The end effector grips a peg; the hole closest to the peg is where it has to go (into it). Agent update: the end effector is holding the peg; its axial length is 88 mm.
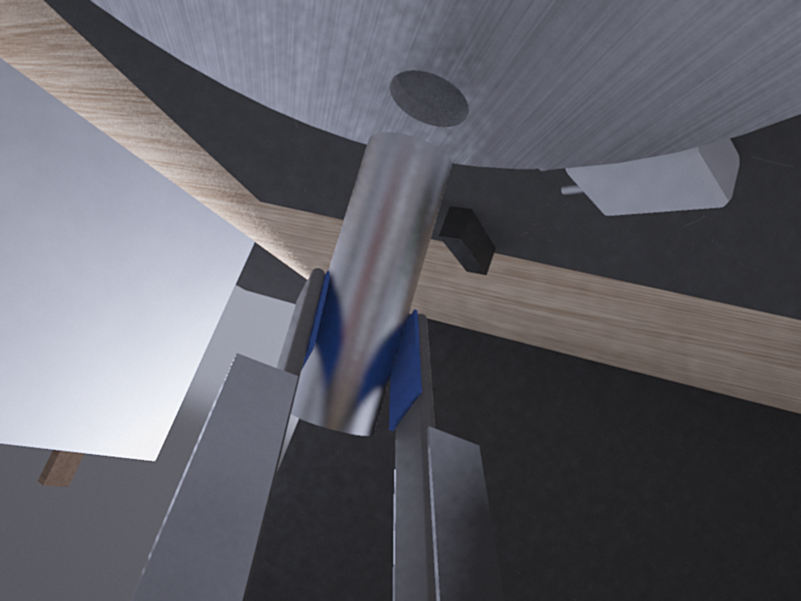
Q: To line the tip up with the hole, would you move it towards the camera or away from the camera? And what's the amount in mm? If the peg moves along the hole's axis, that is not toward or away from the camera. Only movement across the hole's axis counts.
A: 3 mm away
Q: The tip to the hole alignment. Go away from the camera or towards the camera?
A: away
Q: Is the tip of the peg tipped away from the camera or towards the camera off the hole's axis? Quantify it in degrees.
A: 7 degrees towards
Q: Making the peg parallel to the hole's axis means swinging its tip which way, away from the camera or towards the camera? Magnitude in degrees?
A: 7 degrees away
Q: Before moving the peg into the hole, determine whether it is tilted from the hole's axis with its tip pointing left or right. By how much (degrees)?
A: 5 degrees left
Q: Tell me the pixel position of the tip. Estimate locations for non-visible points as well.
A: (410, 153)
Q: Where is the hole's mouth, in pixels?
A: (428, 100)
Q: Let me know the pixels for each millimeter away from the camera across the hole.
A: 1.7
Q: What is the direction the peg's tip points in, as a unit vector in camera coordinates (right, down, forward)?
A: [0.28, -0.96, 0.10]
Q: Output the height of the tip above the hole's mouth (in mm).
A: 22
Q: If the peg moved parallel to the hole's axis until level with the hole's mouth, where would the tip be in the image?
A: (433, 96)
